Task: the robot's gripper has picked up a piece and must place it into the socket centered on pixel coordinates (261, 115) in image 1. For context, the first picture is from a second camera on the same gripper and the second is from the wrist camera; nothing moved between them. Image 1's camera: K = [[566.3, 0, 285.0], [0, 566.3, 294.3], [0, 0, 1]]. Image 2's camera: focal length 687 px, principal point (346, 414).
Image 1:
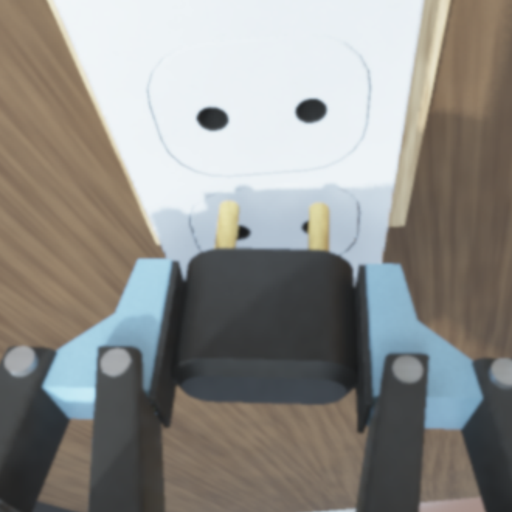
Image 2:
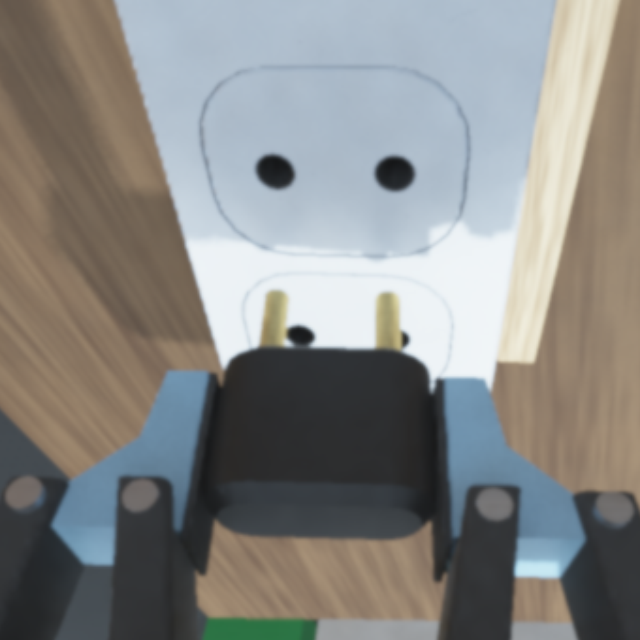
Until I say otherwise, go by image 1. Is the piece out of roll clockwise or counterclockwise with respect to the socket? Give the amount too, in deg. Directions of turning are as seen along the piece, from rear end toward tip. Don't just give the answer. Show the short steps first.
Across its tip, its midline runs from (220, 205) to (328, 207)
Matched to the socket, that would run from (220, 207) to (328, 205)
So it's rolled about 3° clockwise
Answer: 3 degrees clockwise
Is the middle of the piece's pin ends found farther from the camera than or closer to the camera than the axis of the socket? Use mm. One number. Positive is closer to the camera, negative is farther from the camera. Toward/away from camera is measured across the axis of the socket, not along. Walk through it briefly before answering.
Image 1: tip at (274, 206), socket at (261, 115)
Image 2: tip at (332, 296), socket at (347, 337)
Let g be the gap along the axis, d the offset away from image 1's camera, and s the offset to the right in image 1
s ≈ 1.7 mm
In image 1 it looks 18.6 mm out along the axis: 0.67 g + 0.74 d - 0.01 s = 18.6
In image 2 it looks -6.6 mm out along the axis: 0.72 g - 0.69 d + 0.07 s = -6.6
Solving: g = 7.9 mm, d = 18.0 mm
Answer: -18.0
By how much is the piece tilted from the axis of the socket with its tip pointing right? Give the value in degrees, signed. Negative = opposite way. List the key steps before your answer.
Tip at (274, 206)
30 mm back along its center line: (267, 328)
If it were straight, that would be at (280, 333)
The difference has a component of 13.0 px left
At about 5.41 px/mm, that's 13.0 / 5.41 = 2.4 mm
Its rear end leans asin(2.4 / 30) = 5° that way, so its tip points right
Answer: 5
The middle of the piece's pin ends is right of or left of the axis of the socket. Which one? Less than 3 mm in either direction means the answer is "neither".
neither
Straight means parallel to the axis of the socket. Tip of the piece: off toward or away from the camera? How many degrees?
Away, 4°
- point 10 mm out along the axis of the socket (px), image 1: (263, 153)
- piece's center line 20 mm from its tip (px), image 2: (327, 390)
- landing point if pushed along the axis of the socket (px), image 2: (337, 266)
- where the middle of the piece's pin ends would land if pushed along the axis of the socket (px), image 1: (272, 178)
